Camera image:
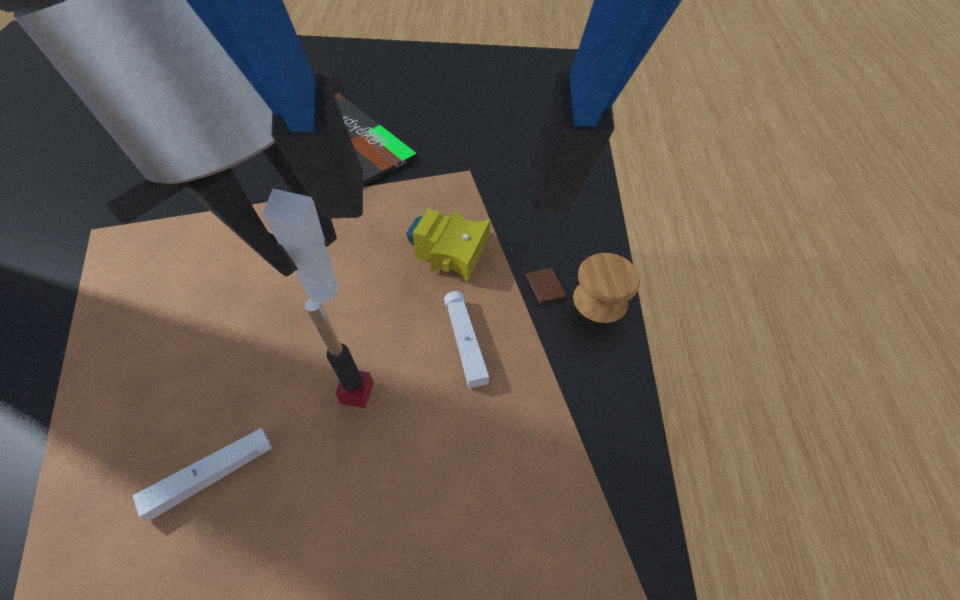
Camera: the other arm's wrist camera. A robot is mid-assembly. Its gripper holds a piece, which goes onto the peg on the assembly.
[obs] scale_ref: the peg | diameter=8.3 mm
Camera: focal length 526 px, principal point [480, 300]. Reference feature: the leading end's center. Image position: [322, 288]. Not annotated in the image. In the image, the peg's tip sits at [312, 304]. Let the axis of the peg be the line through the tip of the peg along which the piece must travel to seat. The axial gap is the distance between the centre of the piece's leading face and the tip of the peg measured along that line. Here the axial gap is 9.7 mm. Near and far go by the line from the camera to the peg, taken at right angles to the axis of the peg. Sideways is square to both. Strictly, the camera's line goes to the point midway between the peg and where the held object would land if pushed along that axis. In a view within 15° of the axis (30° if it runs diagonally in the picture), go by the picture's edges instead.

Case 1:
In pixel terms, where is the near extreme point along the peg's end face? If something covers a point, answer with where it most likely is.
[315, 310]
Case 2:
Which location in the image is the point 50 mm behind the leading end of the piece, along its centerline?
[303, 244]
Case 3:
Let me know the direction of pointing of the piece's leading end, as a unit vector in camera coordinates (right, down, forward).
[-0.12, 0.36, 0.92]
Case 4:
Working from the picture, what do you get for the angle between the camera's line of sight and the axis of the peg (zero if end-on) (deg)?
34 degrees
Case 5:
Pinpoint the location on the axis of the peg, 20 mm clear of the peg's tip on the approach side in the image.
[302, 284]
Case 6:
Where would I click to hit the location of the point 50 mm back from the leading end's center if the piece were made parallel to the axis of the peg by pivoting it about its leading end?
[294, 228]
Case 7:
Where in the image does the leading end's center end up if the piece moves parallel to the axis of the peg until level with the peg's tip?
[326, 298]
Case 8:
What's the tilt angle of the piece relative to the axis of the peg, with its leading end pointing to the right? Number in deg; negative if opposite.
-1
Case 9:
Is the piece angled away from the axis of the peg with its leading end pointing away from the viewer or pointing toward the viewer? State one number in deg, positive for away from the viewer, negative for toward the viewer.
11
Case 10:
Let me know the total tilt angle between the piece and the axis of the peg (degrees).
11 degrees
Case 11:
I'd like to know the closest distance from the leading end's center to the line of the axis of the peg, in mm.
7.8 mm
